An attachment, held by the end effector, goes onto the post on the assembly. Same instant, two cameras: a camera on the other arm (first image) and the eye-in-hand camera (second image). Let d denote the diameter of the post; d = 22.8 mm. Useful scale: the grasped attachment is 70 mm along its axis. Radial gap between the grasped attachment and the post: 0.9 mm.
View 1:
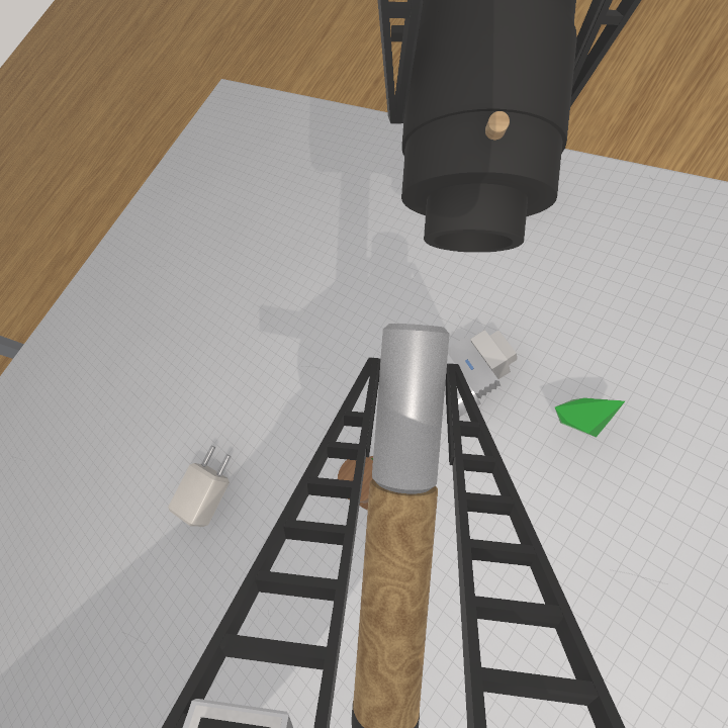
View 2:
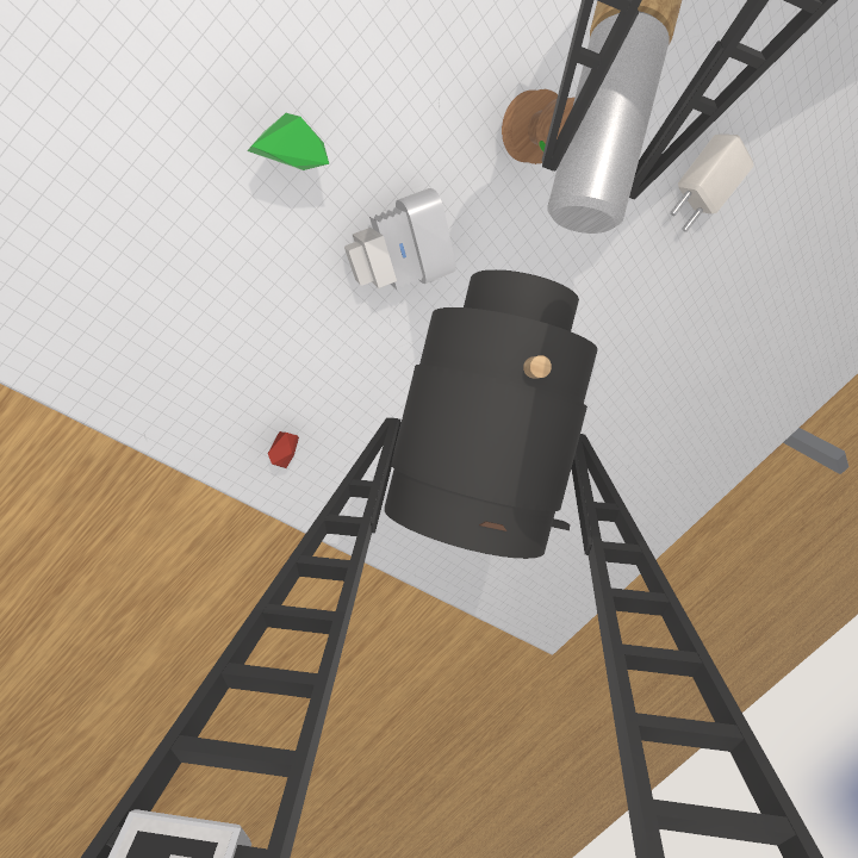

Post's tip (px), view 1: [416, 325]
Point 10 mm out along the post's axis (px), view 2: [574, 252]
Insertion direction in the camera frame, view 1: [-0.07, 1.00, 0.06]
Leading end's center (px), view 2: [524, 289]
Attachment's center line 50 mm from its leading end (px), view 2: [480, 460]
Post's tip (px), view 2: [583, 220]
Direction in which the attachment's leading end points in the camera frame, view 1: [-0.07, 1.00, 0.06]

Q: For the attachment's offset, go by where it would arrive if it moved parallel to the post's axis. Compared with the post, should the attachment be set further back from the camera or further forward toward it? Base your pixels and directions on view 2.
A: Further back

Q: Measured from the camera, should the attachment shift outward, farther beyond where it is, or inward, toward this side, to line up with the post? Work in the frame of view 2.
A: Outward
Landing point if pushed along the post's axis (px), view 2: [548, 194]
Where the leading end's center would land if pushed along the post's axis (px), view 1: [465, 327]
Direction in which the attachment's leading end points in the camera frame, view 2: [0.24, -0.97, -0.04]
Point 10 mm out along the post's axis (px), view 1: [418, 296]
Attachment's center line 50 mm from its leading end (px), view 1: [486, 80]
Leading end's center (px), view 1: [472, 242]
